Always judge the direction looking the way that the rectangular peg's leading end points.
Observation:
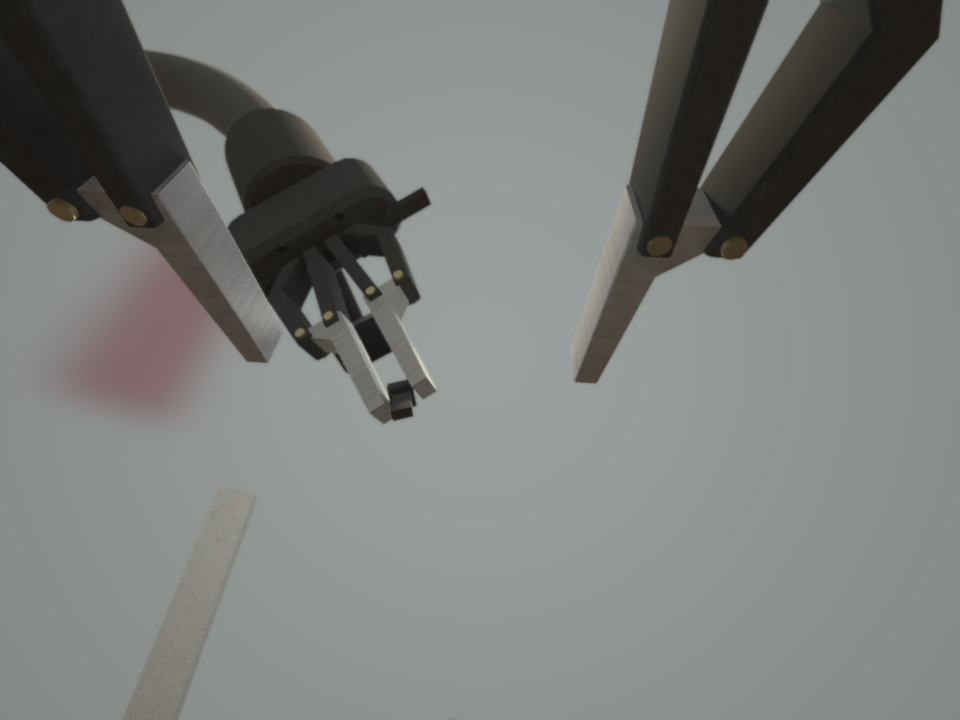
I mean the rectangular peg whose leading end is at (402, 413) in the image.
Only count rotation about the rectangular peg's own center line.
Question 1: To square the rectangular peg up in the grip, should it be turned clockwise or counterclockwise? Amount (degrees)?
clockwise, 20 degrees
